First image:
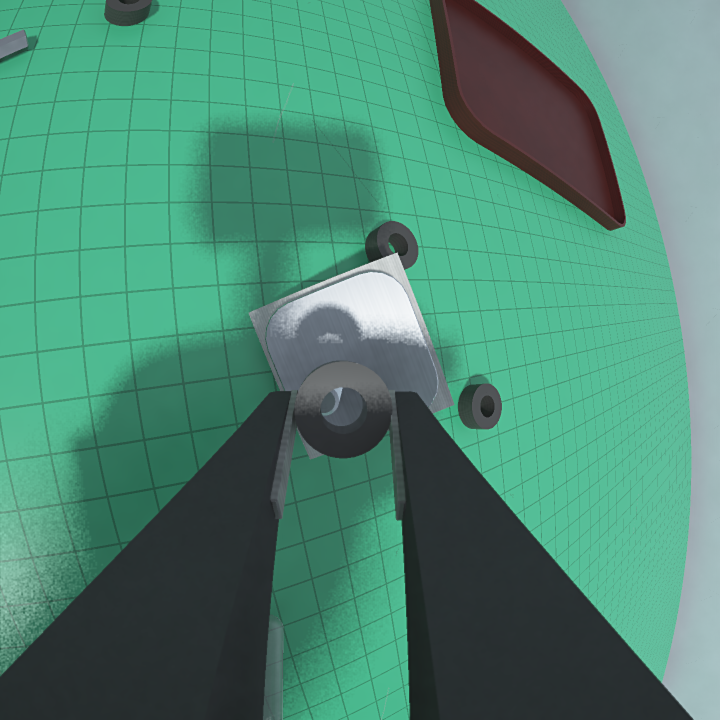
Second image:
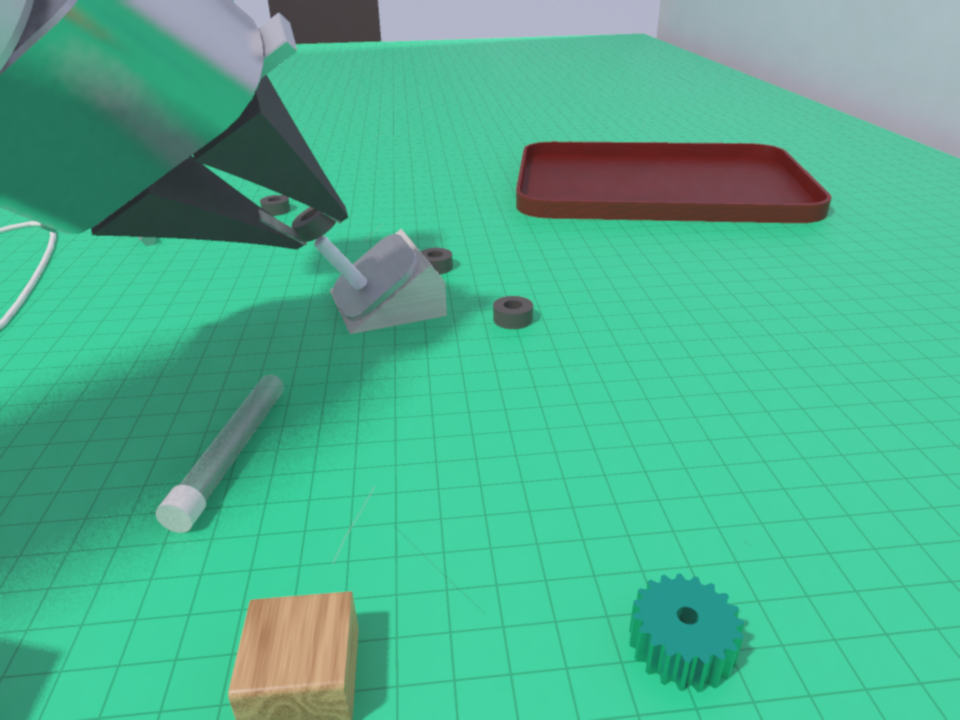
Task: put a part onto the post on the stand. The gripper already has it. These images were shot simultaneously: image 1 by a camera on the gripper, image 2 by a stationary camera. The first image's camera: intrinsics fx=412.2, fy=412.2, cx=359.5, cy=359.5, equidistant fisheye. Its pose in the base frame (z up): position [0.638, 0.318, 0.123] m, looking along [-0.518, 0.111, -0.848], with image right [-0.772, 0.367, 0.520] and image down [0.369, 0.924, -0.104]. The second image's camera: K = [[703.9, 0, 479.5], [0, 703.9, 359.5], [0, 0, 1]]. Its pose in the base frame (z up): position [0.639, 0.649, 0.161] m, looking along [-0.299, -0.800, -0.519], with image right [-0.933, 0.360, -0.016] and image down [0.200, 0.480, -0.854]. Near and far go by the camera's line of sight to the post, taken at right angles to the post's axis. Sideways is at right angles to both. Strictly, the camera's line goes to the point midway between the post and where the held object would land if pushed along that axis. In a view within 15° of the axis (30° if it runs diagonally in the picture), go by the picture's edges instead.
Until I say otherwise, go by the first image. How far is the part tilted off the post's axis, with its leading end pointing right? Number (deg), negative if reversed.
-6
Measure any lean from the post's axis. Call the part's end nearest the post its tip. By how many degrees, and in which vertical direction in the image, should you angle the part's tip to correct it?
5° up
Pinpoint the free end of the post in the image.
(323, 401)
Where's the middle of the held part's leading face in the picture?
(341, 405)
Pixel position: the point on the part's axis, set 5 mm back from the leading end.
(342, 408)
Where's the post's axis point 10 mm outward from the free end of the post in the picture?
(318, 412)
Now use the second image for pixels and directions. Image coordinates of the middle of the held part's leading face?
(319, 229)
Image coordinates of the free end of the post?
(318, 240)
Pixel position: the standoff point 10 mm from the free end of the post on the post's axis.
(303, 224)
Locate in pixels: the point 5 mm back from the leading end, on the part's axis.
(313, 220)
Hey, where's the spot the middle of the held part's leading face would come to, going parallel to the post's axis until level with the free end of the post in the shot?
(325, 235)
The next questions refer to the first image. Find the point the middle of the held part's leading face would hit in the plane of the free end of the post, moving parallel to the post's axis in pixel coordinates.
(342, 400)
